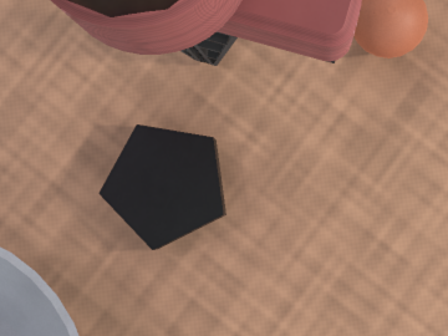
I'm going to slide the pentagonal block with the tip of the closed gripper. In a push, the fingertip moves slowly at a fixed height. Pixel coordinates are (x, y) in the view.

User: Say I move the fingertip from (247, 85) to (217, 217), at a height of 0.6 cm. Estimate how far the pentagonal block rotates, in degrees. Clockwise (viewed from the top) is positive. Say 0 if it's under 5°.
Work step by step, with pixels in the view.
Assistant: In the view, it goes mostly down.
The center of mass is at (167, 184).
The push's line passes right of the center of mass.
Pushing down, right of the center of mass, turns it clockwise.
Answer: 16
